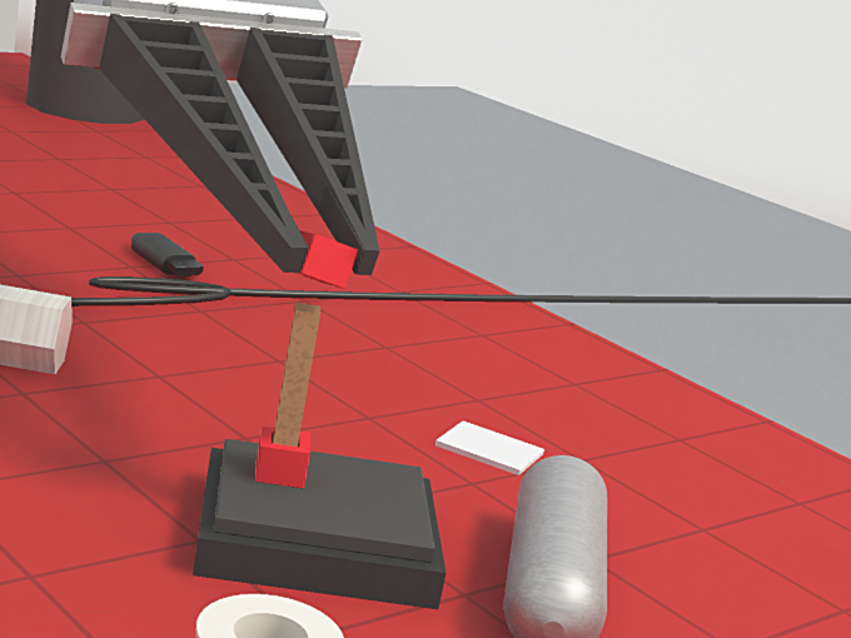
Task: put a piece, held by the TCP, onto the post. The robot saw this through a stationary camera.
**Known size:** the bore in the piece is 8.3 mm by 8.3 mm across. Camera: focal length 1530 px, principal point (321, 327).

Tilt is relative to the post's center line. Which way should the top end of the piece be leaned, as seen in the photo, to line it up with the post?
Left
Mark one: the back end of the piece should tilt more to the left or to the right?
left
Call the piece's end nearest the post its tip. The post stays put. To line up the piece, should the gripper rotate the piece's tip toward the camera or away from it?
Rotate the tip 19° away from the camera.
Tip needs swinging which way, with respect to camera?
Away from the camera.
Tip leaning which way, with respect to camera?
Toward the camera.
